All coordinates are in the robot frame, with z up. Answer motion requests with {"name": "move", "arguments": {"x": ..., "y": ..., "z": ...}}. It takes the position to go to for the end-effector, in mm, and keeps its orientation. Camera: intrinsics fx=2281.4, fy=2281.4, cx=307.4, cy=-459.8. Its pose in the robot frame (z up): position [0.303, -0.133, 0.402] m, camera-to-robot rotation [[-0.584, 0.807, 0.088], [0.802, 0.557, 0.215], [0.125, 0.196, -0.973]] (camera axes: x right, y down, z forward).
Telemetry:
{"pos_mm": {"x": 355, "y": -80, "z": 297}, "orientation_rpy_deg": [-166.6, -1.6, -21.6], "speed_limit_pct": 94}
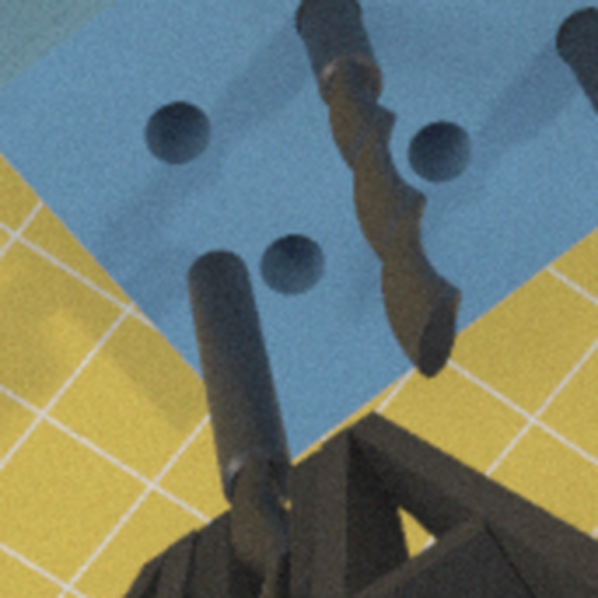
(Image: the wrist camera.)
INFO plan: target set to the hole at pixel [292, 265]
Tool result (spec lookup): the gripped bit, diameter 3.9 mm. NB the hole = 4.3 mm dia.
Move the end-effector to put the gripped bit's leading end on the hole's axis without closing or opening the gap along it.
{"name": "move", "arguments": {"x": 354, "y": -74, "z": 297}}
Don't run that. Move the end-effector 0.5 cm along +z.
{"name": "move", "arguments": {"x": 355, "y": -80, "z": 302}}
